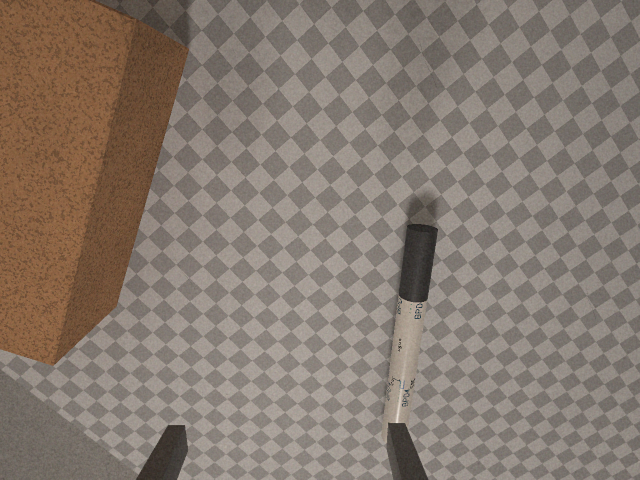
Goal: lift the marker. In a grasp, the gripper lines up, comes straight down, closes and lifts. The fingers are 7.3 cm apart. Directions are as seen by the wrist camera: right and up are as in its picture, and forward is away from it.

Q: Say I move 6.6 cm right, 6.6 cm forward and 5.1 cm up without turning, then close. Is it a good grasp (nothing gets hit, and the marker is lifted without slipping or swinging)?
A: No.

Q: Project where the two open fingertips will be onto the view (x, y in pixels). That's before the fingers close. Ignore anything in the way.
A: [352, 279] and [487, 279]

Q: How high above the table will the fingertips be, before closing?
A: 1.4 cm
